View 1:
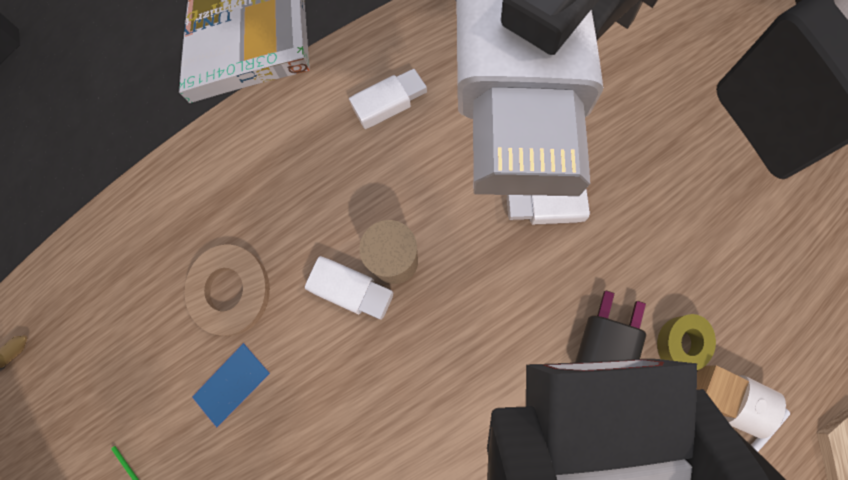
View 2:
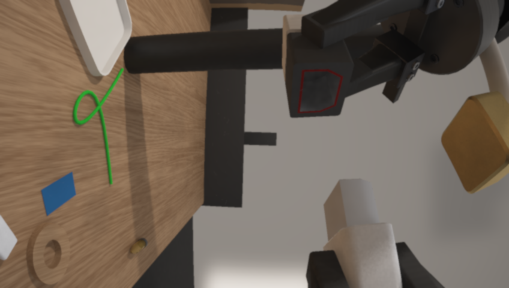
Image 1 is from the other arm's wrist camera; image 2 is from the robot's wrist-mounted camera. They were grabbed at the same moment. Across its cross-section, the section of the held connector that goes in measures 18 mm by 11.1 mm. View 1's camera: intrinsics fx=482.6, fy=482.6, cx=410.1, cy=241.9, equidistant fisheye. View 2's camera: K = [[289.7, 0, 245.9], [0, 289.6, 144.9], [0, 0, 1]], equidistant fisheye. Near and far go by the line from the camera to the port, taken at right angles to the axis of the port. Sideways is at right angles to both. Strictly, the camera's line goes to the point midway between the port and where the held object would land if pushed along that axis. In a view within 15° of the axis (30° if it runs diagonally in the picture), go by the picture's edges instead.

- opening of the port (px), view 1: [608, 365]
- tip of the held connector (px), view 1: [532, 185]
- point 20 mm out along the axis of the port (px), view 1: [606, 245]
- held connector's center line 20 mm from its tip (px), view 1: [526, 72]
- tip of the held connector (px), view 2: [347, 191]
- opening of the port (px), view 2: [319, 92]
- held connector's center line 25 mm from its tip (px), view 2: [359, 272]
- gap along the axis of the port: 0.0282 m
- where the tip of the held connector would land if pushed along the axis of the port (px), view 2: [331, 118]
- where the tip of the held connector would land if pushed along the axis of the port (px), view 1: [535, 372]
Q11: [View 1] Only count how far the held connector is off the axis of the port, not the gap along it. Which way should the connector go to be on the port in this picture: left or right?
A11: right
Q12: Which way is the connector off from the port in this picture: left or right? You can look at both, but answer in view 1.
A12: left
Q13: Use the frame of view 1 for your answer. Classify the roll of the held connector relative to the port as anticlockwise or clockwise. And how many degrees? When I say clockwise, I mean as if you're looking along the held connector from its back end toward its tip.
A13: clockwise, 5 degrees
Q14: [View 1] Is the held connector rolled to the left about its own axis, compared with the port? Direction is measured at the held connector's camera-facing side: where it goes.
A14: yes
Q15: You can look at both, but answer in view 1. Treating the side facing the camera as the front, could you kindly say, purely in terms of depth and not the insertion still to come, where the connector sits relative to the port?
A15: In front of it
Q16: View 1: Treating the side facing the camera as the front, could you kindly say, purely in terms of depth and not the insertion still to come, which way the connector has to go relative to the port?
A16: Toward the back
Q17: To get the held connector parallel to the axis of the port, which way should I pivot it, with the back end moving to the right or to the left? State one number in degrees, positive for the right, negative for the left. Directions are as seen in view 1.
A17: -1
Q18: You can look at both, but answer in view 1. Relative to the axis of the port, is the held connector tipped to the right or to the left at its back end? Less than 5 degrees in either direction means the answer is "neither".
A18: neither
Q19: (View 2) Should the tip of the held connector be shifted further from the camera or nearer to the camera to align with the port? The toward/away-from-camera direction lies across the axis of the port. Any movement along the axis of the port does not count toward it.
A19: nearer
